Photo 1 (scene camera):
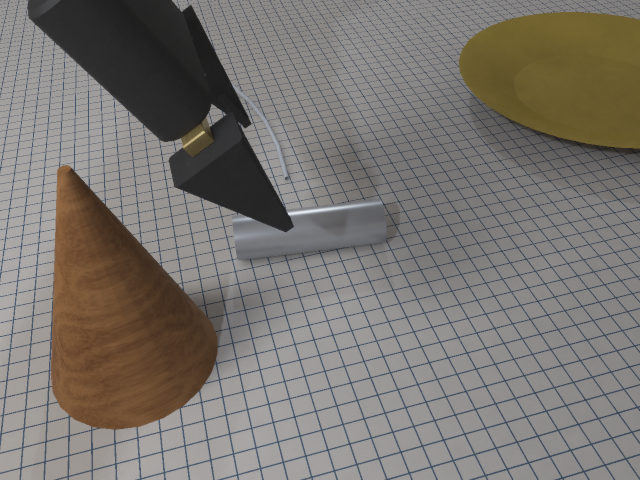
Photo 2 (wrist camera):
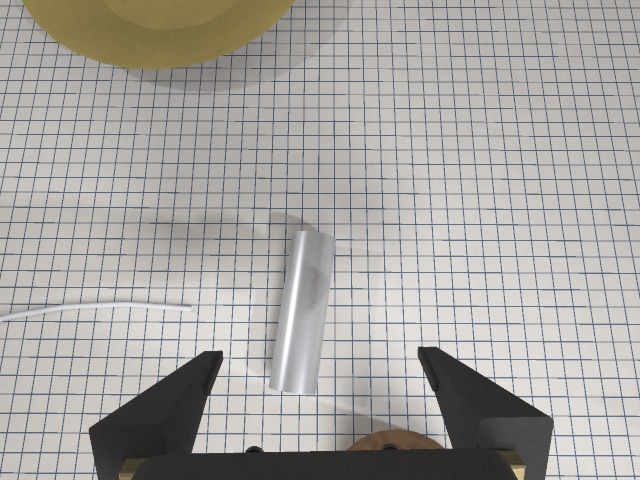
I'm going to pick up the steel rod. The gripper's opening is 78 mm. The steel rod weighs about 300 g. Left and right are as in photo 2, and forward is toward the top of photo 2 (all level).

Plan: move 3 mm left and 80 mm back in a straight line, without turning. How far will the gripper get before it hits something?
About 36 mm
